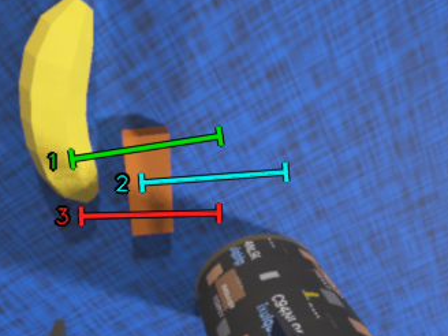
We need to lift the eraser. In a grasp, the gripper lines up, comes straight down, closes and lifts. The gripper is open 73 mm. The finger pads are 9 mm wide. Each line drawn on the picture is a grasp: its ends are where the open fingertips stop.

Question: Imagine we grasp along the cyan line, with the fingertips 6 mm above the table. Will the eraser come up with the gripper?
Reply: No
